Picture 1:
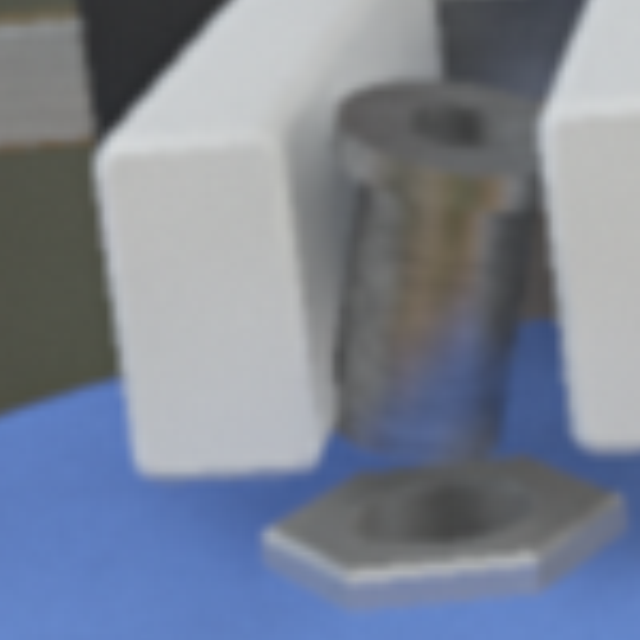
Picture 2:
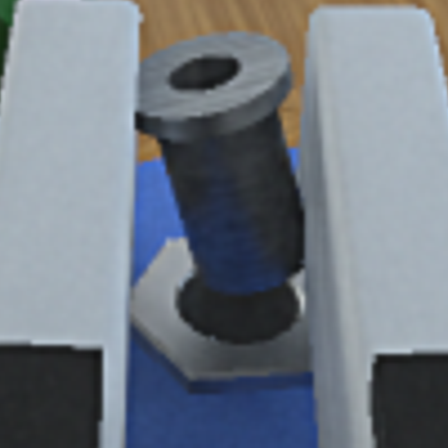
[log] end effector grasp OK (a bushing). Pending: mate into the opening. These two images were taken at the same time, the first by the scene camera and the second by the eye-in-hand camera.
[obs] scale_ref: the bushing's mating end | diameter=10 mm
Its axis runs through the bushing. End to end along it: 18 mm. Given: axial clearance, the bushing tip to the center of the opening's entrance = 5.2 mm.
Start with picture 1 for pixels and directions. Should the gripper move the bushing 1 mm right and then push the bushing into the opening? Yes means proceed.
No. Swing the bushing's top 14° left and 10° to the far side, pivoting on its bottom. Then make that move, and guide it straight in.
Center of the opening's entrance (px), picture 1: (441, 511)
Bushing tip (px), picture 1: (413, 422)
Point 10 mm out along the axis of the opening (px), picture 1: (421, 340)
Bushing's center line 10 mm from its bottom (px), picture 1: (438, 260)
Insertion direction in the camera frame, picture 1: [0.12, 0.98, 0.17]
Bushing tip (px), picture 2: (254, 257)
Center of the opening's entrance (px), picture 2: (239, 300)
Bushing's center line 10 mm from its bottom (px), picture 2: (227, 158)
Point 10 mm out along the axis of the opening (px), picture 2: (244, 211)
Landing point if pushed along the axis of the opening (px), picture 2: (251, 302)
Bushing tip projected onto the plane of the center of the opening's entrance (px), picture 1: (424, 510)
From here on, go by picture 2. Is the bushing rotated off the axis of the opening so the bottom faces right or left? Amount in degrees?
16° right
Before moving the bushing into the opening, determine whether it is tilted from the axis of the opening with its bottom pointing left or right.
Right
